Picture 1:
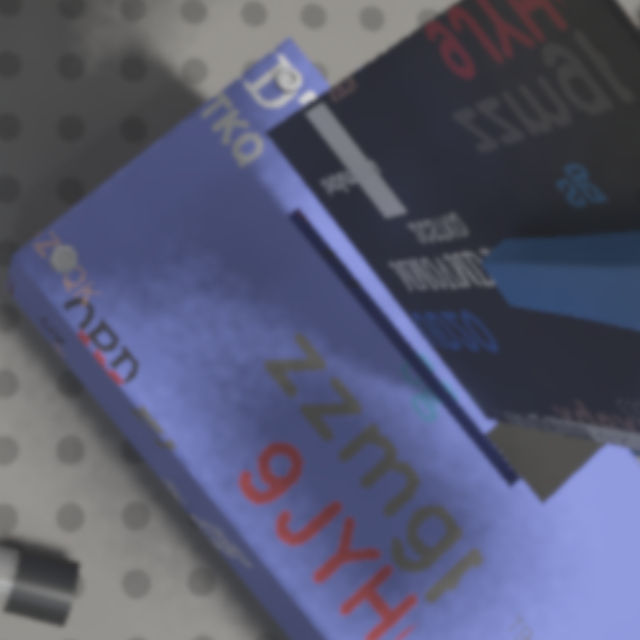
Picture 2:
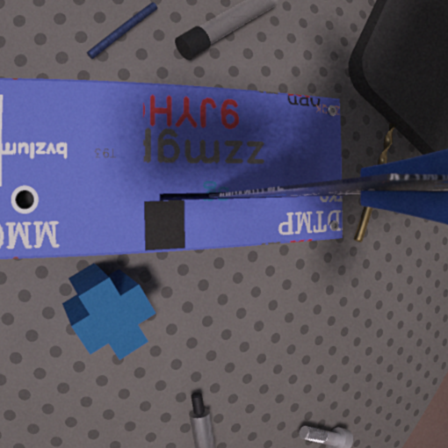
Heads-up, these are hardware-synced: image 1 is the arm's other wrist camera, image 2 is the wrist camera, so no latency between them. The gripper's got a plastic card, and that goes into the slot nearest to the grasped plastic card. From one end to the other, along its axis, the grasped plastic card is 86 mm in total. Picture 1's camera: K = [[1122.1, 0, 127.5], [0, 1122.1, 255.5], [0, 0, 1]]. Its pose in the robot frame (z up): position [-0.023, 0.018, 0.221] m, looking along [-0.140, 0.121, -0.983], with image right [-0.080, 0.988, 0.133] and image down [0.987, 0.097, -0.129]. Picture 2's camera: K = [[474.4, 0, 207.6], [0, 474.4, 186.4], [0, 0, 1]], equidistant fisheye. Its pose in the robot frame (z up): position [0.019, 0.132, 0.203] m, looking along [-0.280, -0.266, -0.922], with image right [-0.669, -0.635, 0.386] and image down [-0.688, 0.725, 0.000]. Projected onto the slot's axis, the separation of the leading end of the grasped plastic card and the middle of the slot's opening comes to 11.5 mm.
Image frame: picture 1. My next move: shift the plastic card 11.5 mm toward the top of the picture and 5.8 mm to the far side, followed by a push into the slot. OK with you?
Not yet. That move goes the wrong way. Swing the plastic card's tail end 4 degrees toward the top of the picture, pivoting on its tip. Shift the plastic card 11.5 mm toward the bottom of the picture and 5.8 mm to the far side. Then slide it straight in.
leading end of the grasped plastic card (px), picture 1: (378, 275)
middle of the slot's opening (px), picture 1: (404, 347)
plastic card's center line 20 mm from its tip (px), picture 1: (430, 269)
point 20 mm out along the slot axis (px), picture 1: (457, 340)
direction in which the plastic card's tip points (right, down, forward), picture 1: [-0.12, 0.06, 0.99]
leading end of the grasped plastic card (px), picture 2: (281, 195)
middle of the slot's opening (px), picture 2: (233, 195)
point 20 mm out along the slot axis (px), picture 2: (261, 196)
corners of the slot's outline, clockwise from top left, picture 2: (159, 193), (298, 190), (298, 196), (159, 200)
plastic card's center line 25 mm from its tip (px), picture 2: (321, 192)
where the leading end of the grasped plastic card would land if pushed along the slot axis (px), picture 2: (265, 194)
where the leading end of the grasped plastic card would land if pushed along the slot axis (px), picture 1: (352, 283)
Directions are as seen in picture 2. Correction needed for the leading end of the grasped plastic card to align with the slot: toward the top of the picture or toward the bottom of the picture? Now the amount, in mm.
0.6 mm down
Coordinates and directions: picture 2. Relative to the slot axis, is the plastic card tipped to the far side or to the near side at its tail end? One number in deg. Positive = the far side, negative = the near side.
-3
